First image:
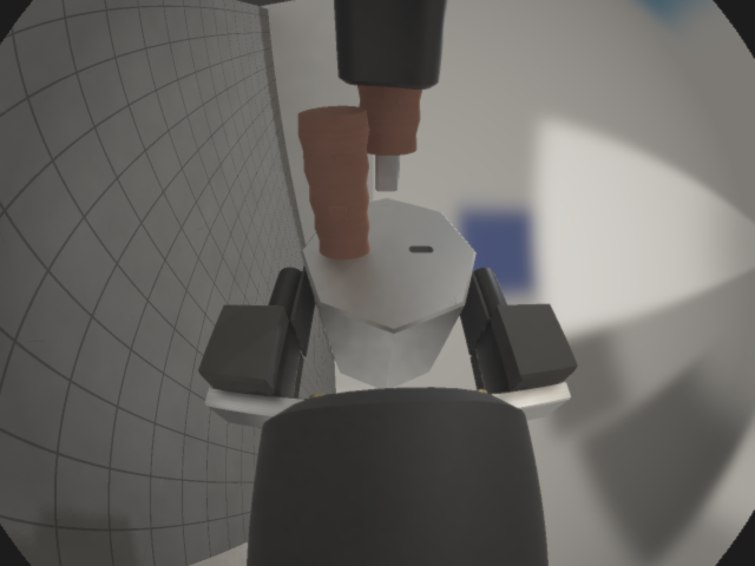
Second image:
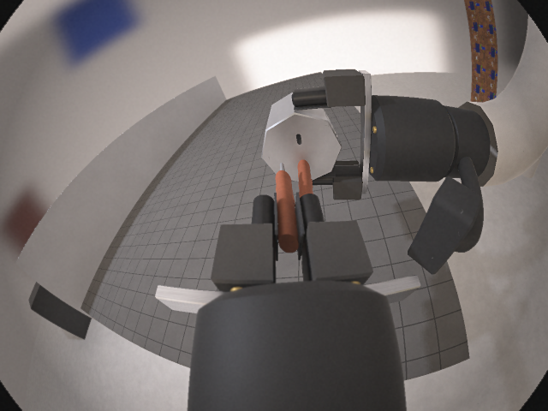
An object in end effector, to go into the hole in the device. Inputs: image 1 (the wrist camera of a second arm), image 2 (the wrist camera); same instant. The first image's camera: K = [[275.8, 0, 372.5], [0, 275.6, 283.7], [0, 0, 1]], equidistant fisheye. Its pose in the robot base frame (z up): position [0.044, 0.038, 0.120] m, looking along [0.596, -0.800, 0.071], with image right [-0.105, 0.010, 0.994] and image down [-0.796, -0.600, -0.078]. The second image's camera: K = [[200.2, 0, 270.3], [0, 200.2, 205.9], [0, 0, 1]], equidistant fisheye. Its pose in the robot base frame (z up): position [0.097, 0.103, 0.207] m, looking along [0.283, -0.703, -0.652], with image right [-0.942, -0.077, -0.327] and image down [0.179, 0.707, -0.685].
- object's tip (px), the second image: (282, 167)
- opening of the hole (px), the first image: (421, 249)
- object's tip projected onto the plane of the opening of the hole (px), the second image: (282, 155)
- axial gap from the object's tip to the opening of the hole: 15.1 mm
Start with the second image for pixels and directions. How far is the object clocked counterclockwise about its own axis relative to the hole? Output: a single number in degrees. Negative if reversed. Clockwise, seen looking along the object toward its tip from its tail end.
1.9
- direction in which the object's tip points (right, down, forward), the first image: [0.00, 0.53, 0.85]
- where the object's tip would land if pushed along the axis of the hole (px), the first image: (385, 222)
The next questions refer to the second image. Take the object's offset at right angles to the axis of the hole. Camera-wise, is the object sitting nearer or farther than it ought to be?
farther
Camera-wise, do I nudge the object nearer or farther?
nearer
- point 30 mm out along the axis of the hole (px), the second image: (301, 161)
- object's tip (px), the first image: (386, 189)
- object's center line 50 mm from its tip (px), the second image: (286, 221)
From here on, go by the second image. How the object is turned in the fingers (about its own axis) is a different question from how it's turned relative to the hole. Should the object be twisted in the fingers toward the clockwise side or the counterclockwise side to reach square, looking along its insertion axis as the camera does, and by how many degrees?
the clockwise side, 13.0 degrees
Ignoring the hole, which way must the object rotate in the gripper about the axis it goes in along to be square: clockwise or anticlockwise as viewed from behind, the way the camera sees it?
clockwise
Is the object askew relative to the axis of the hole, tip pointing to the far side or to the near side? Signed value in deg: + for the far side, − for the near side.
0.7
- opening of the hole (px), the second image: (299, 139)
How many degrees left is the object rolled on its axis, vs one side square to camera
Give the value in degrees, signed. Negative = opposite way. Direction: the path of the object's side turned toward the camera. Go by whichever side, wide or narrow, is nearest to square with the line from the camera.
8.8
